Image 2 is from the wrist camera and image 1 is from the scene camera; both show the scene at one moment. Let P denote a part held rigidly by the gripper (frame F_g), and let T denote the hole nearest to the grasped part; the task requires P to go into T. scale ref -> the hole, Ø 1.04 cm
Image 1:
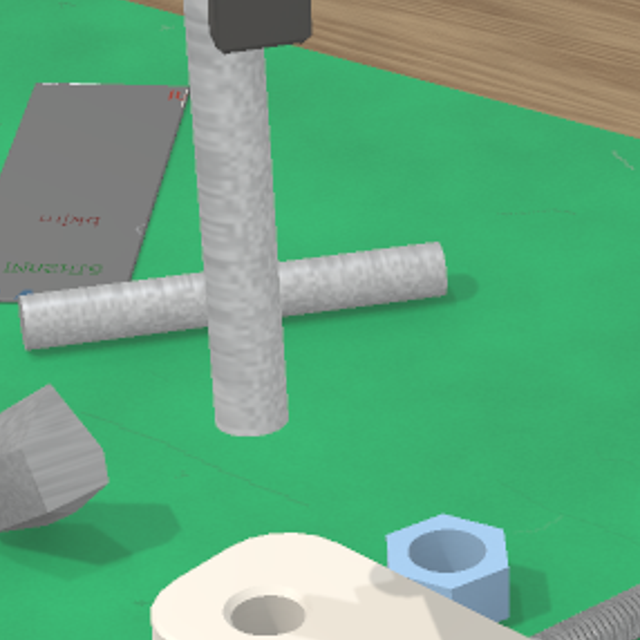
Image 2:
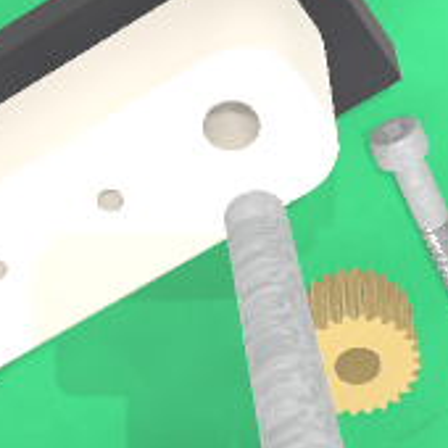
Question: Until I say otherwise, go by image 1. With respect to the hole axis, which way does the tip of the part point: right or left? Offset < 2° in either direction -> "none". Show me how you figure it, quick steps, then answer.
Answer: Tip at x=252, y=420
50 mm back along its center line: x=227, y=76
If it were straight, that would be at x=235, y=91
The difference has a component of 7.5 px left
At about 7.71 px/mm, that's 7.5 / 7.71 = 1.0 mm
Its rear end leans asin(1.0 / 50) = 1° that way, so its tip points right
Answer: none

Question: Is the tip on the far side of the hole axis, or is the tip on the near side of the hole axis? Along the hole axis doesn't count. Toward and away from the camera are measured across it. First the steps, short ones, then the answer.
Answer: Image 1: tip at x=252, y=420, hole at x=267, y=610
Image 2: tip at x=254, y=216, hole at x=231, y=129
Let g be the gap along the axis, d the offset away from image 1's camera, and s the offset to the right in image 1
s ≈ -0.9 mm
In image 1 it looks 25.9 mm out along the axis: 0.82 g + 0.57 d = 25.9
In image 2 it looks 3.8 mm across the axis (right is positive): 0.98 d - 0.18 s = 3.8
Solving: g = 29.0 mm, d = 3.7 mm
Answer: far side

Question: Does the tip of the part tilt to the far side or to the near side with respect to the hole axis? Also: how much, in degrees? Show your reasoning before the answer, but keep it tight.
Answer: Tip at x=252, y=420
50 mm back along its center line: x=227, y=76
If it were straight, that would be at x=235, y=91
The difference has a component of 16.1 px to the far side
At about 3.51 px/mm, that's 16.1 / 3.51 = 4.6 mm
Its rear end leans asin(4.6 / 50) = 5° that way, so its tip points to the near side
Answer: 5° to the near side
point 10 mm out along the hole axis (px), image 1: x=264, y=550
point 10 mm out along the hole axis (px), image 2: x=231, y=157
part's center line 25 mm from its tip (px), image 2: x=274, y=309
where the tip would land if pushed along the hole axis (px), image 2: x=252, y=128
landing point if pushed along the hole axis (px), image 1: x=260, y=595
